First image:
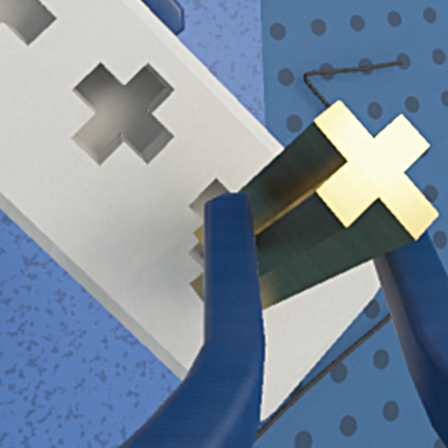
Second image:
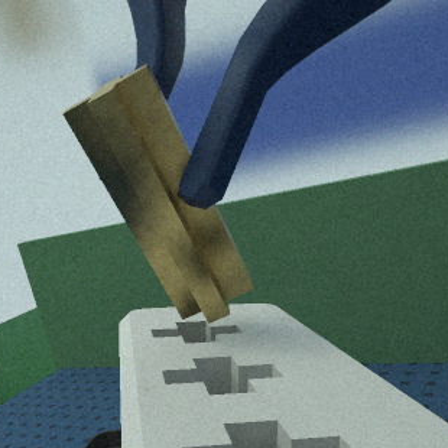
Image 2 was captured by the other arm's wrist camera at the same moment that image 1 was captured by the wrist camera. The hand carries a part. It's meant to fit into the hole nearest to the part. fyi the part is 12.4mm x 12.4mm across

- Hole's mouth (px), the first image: (238, 227)
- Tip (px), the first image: (233, 264)
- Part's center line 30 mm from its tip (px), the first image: (348, 185)
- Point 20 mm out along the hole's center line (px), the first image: (281, 274)
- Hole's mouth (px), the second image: (196, 331)
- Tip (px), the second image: (217, 299)
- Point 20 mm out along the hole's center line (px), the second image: (193, 201)
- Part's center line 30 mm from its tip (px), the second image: (123, 122)
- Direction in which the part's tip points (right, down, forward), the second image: [0.45, 0.75, 0.49]
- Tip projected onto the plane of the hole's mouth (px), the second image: (217, 328)
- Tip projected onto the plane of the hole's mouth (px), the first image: (225, 253)
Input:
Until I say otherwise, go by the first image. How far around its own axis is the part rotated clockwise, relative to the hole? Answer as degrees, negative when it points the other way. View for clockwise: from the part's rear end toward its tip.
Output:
11.4
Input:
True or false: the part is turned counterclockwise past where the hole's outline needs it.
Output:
False
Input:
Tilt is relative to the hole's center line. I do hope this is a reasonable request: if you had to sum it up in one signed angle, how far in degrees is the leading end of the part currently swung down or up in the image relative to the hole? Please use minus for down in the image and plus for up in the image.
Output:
-28.9°
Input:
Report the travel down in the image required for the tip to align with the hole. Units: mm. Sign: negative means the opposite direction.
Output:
-3
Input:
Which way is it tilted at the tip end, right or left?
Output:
left
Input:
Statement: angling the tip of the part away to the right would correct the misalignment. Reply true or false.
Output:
true
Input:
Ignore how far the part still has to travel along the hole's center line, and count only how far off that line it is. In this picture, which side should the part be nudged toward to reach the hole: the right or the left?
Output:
It should be nudged toward the right.
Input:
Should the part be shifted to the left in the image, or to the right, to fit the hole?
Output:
It should be shifted to the right.
